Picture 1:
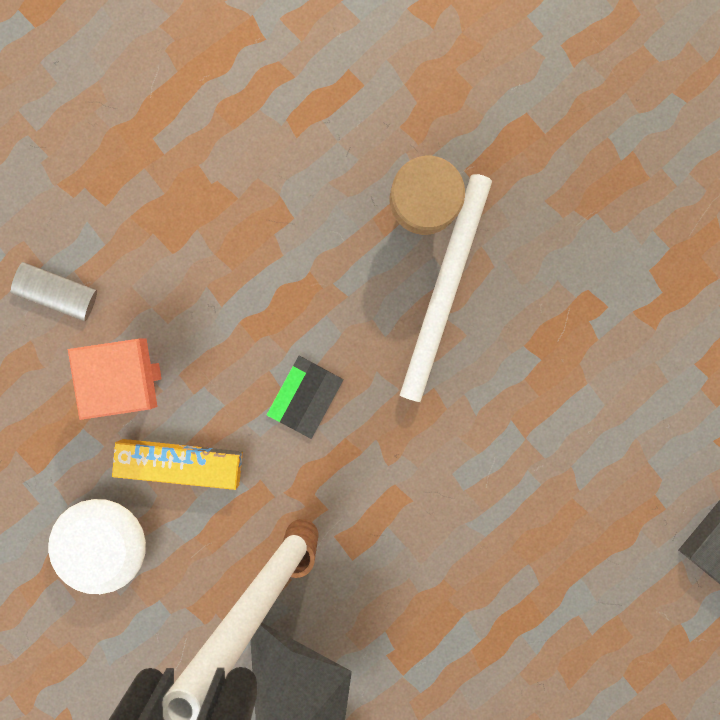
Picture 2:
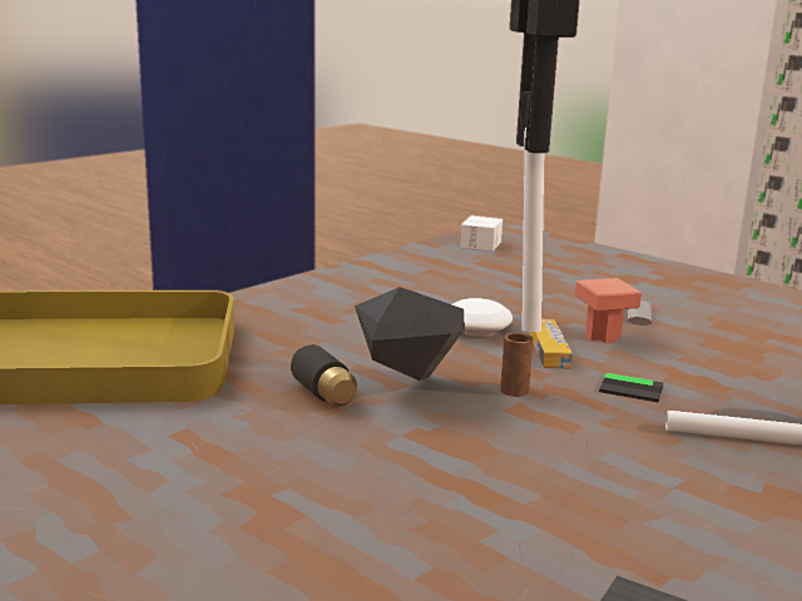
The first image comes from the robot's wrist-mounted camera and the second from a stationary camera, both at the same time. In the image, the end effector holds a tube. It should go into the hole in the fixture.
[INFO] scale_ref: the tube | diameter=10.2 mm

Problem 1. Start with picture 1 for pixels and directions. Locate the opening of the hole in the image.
(296, 559)

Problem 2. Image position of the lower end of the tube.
(294, 547)

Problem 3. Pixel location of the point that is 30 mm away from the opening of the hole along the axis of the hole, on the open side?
(288, 589)

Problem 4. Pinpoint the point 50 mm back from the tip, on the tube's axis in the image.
(256, 601)

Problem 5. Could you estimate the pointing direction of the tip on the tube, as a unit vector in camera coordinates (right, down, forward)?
[0.15, -0.05, 0.99]

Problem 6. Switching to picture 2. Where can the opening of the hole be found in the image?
(518, 337)

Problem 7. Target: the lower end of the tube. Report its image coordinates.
(531, 330)

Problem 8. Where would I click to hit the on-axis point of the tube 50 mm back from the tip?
(533, 237)

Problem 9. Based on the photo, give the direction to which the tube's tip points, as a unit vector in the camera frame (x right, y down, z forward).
[0.01, 0.99, 0.17]

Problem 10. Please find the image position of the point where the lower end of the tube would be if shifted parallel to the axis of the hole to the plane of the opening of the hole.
(530, 337)

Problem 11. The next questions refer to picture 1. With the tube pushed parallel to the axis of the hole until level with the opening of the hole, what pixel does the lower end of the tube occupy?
(295, 543)

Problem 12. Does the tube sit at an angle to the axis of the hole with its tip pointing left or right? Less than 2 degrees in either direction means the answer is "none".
right

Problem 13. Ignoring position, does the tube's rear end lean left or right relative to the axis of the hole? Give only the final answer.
left

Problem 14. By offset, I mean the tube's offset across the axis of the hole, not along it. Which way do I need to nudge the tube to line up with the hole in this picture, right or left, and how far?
Right, 1.9 mm

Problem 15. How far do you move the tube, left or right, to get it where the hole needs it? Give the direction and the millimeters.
1.9 mm right

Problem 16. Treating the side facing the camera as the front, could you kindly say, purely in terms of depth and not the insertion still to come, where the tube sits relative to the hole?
In front of it

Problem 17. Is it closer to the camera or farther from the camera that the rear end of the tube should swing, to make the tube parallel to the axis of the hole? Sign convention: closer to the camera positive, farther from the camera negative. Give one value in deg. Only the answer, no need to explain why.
3
